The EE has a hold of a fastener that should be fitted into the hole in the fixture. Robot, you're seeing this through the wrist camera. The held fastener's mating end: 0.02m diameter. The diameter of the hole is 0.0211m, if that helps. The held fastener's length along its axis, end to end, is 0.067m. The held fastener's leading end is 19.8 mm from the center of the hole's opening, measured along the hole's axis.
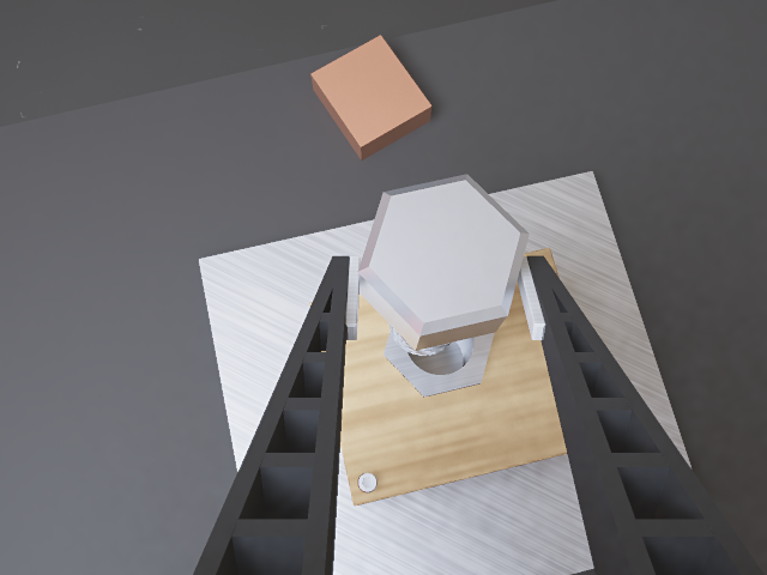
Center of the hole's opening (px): (439, 340)
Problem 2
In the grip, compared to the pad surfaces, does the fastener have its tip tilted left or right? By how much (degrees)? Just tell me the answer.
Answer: 1° left
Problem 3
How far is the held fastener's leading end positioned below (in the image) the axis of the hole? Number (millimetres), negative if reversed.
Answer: -1.3
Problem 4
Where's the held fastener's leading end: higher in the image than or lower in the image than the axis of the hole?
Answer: Higher
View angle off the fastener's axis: 13°
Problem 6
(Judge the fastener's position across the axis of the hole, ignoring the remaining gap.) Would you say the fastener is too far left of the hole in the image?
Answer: Yes
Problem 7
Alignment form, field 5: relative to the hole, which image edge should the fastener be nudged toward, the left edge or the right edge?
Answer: Right edge
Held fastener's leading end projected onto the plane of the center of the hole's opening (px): (419, 336)
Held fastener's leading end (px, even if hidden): (423, 322)
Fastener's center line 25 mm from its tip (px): (429, 300)
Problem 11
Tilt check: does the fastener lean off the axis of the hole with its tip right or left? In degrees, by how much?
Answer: 1° left
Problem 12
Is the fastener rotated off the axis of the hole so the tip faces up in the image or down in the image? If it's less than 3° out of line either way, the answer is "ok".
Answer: ok
